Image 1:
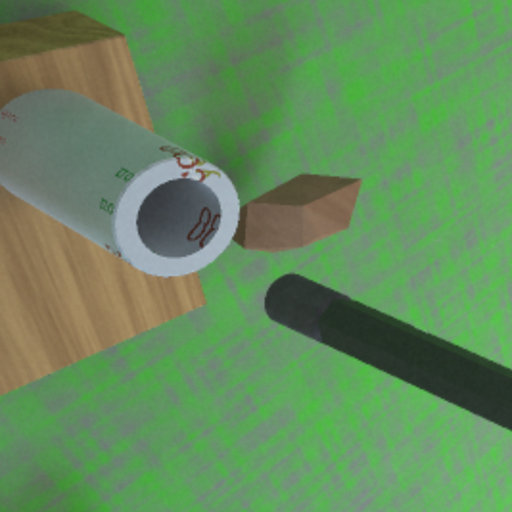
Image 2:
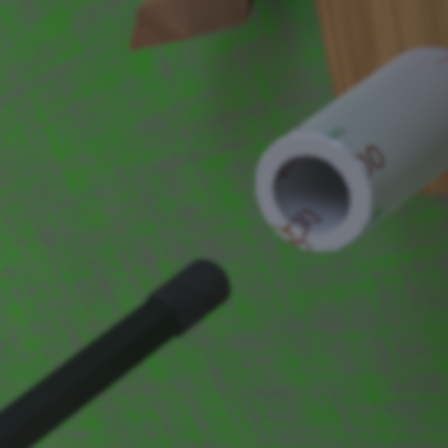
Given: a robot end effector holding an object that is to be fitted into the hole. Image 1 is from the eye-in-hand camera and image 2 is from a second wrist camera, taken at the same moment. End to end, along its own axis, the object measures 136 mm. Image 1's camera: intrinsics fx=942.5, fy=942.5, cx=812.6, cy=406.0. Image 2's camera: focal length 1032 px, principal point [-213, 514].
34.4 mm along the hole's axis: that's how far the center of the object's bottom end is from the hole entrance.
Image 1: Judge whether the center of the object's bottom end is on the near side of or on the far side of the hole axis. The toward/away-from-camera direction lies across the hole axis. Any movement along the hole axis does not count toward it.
near side
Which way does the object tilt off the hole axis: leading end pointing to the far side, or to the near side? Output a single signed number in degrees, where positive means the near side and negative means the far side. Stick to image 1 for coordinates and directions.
0.0
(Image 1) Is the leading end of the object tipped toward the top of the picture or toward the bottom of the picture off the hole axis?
down
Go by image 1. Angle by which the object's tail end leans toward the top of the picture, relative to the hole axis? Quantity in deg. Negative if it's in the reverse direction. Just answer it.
4.4
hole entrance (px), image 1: [180, 218]
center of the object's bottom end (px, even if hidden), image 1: [283, 296]
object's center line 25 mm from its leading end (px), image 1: [387, 343]
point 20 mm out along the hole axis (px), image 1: [249, 257]
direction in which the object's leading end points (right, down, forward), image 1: [-0.89, -0.37, 0.27]
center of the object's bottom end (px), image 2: [212, 278]
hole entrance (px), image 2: [310, 195]
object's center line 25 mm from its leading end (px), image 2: [116, 351]
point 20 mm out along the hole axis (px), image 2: [245, 243]
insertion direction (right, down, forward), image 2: [0.78, -0.55, 0.30]
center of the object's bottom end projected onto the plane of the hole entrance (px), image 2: [327, 193]
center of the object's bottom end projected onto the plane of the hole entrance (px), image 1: [162, 226]
